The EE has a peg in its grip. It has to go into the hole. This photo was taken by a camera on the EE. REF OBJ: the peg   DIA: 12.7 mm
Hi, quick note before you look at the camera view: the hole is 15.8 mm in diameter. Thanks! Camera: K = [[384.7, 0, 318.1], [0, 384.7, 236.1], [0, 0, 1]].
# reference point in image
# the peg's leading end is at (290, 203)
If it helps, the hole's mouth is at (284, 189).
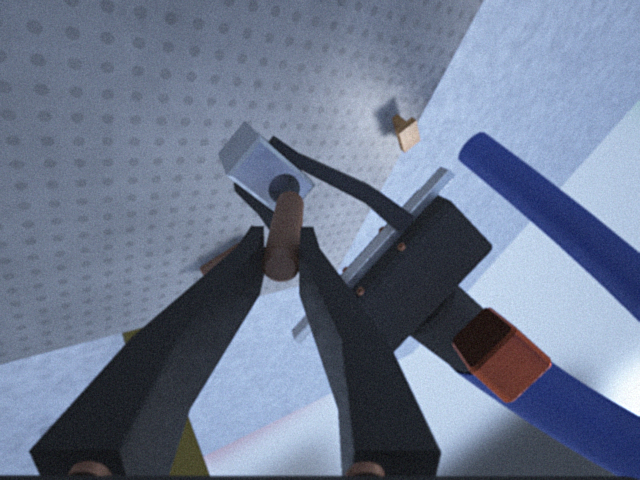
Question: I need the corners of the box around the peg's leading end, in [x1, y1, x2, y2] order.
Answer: [279, 193, 300, 212]
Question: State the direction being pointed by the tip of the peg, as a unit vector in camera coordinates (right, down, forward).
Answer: [-0.01, -0.43, 0.90]
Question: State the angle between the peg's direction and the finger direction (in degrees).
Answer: 0°
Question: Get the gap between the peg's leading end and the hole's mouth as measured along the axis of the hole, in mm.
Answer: 11.7 mm
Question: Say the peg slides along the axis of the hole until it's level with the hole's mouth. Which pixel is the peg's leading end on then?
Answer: (284, 195)
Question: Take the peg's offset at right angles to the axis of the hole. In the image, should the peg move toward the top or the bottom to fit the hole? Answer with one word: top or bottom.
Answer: top
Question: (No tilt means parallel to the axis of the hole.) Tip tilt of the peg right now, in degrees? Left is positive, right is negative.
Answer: -17°
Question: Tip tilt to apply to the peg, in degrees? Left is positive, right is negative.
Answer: +17°
